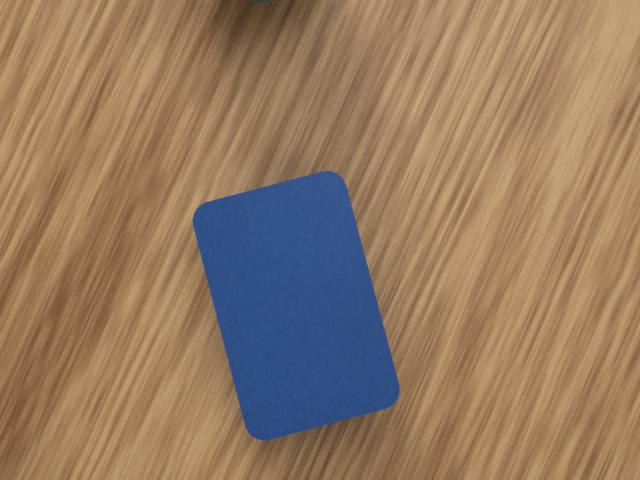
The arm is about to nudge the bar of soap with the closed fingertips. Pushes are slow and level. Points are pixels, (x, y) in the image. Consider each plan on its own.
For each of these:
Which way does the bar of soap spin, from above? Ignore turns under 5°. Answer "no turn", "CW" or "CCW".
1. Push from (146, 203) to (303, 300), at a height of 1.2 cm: CW
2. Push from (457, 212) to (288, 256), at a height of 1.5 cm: CCW
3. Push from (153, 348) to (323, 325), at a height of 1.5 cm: CCW
